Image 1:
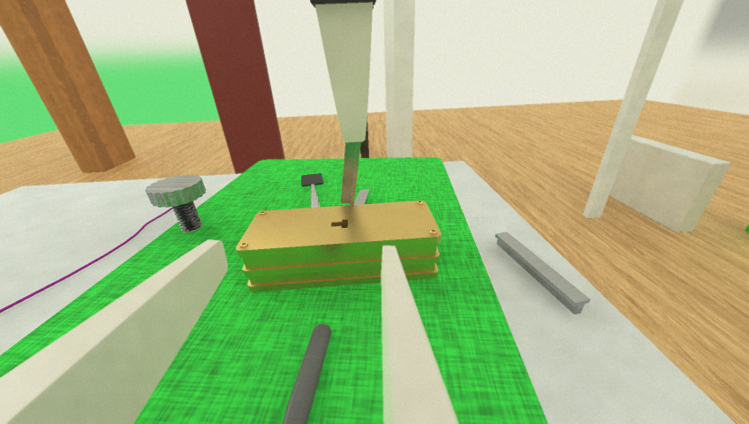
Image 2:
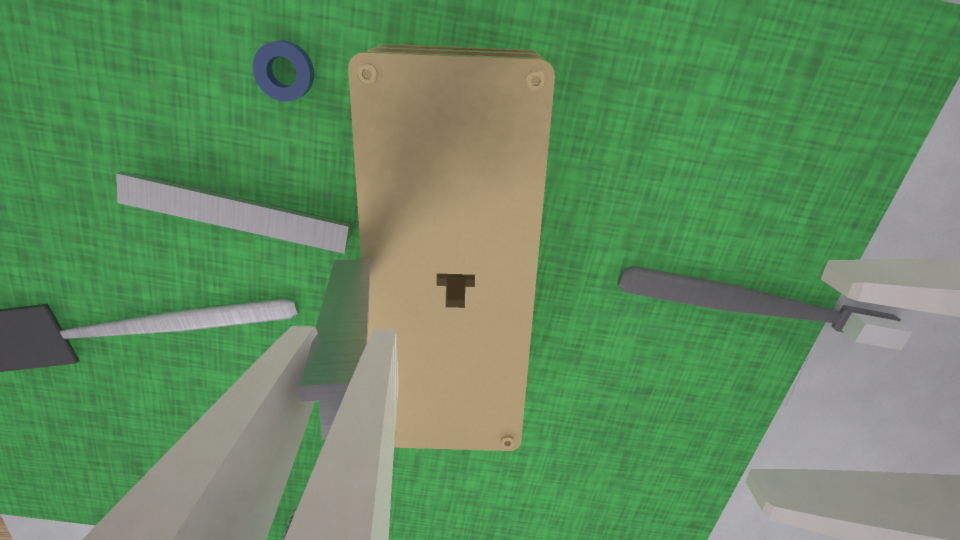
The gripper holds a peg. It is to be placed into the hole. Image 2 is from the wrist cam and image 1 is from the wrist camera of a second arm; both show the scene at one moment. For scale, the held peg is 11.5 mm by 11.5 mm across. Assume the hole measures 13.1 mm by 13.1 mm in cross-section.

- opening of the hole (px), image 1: [339, 223]
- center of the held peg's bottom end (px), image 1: [347, 201]
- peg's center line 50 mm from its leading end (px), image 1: [352, 151]
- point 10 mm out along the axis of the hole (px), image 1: [338, 212]
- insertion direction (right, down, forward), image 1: [0.04, 0.88, 0.48]
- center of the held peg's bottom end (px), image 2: [353, 276]
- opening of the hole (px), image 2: [455, 291]
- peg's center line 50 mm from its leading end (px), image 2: [344, 336]
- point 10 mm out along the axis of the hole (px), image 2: [454, 305]
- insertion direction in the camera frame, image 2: [0.00, -0.44, 0.90]
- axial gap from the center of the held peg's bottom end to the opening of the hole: 2.1 mm
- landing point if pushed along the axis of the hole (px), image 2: [354, 273]
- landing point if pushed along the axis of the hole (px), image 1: [347, 204]
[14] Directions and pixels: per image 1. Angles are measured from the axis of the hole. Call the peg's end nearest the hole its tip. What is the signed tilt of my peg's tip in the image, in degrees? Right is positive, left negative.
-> -9°
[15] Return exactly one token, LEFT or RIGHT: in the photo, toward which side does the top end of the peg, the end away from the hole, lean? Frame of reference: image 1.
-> RIGHT
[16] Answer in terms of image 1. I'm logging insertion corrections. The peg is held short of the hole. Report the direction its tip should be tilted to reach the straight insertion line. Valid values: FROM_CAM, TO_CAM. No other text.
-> TO_CAM
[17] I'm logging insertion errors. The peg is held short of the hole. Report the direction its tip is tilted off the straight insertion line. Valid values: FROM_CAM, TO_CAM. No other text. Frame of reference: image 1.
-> FROM_CAM
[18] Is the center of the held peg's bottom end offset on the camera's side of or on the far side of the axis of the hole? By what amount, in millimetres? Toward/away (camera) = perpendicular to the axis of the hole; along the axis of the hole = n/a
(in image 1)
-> far side, 33.6 mm
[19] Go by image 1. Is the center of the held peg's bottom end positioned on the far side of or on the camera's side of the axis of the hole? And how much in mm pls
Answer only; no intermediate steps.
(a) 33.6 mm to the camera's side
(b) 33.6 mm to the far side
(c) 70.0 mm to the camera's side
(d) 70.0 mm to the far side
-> b
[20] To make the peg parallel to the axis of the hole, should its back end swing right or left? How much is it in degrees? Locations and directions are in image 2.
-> left, 7°
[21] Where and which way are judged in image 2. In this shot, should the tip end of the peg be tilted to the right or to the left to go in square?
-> It should be tilted to the right.
